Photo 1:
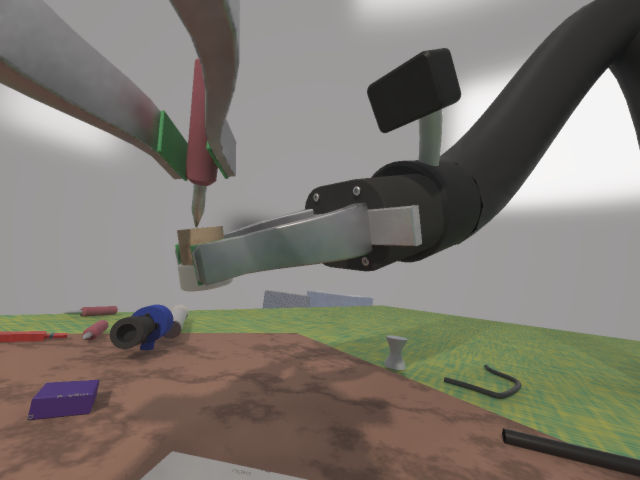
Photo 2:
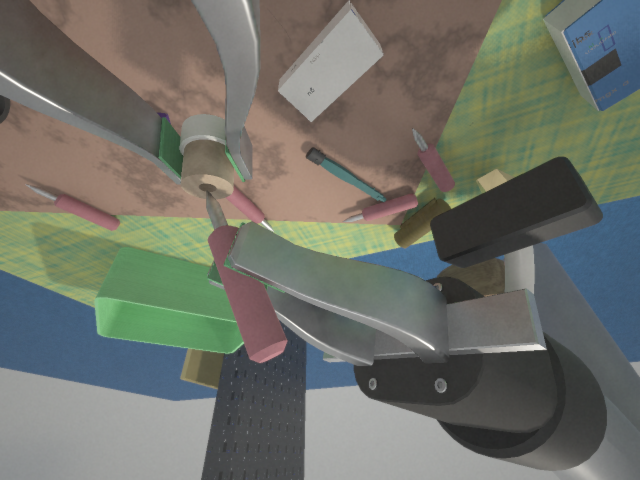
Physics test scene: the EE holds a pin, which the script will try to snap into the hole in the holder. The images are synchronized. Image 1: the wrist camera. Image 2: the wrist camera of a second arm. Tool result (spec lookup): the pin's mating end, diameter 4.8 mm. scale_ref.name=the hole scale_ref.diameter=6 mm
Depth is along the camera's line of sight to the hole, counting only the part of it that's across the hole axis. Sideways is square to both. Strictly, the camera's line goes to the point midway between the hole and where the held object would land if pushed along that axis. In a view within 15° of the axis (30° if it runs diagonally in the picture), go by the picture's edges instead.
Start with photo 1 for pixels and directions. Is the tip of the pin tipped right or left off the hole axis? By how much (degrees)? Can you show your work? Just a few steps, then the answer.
Tip at (196, 227)
30 mm back along its center line: (203, 153)
If it were straight, that would be at (186, 153)
The difference has a component of 16.6 px right
At about 2.77 px/mm, that's 16.6 / 2.77 = 6.0 mm
Its rear end leans asin(6.0 / 30) = 12° that way, so its tip points left
So: 12° left
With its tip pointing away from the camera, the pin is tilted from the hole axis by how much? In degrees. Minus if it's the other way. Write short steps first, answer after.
If it were straight, the pin would be seen about 90° from end-on
It's seen about 70° from end-on
Its rear end leans 90 - 70 = 20° towards the camera, so its tip points away from the camera
So: +20
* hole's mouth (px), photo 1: (200, 228)
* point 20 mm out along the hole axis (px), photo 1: (194, 179)
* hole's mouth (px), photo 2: (207, 187)
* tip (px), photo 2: (207, 191)
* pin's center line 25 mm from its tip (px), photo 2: (229, 247)
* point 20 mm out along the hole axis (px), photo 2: (204, 240)
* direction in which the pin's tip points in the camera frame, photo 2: [-0.44, -0.81, 0.39]
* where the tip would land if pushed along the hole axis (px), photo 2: (207, 190)
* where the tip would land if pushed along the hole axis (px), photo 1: (196, 228)
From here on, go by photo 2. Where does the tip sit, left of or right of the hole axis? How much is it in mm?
0.2 mm left
